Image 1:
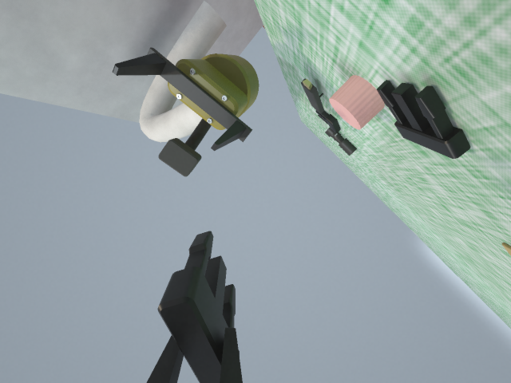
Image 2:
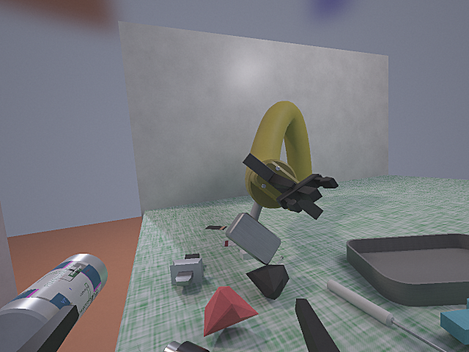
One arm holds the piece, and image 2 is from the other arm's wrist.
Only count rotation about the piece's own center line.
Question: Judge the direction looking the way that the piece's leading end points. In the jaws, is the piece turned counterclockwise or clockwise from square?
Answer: counterclockwise

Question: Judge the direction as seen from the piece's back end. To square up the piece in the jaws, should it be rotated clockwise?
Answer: yes

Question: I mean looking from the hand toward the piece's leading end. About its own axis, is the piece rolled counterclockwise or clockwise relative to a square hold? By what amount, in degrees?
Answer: counterclockwise, 18°
